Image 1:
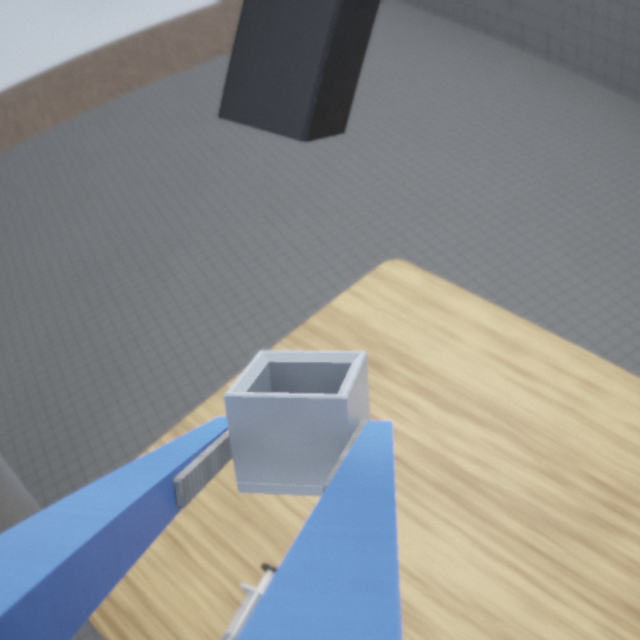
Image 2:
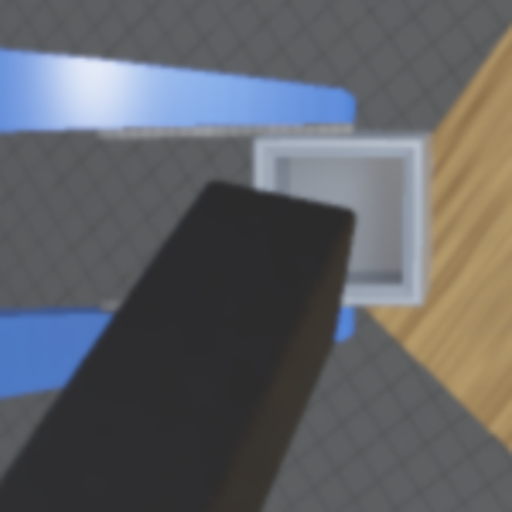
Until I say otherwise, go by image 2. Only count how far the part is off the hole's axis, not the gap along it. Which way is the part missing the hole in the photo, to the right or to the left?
It's missing it to the left.
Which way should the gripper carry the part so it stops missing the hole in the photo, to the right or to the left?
It should carry it to the right.
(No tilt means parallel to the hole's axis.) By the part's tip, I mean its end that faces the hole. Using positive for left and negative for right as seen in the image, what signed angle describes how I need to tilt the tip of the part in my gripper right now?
5°
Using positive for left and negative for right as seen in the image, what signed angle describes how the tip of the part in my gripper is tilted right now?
-5°
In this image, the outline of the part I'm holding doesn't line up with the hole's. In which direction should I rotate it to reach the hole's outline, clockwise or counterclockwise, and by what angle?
Counterclockwise, 12°.
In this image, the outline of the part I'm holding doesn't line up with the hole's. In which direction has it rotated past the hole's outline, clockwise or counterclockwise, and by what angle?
Clockwise, 12°.
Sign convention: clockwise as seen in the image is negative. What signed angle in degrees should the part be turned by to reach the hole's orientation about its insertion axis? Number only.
12
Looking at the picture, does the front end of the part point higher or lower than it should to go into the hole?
higher
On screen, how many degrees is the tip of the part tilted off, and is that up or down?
16°, up
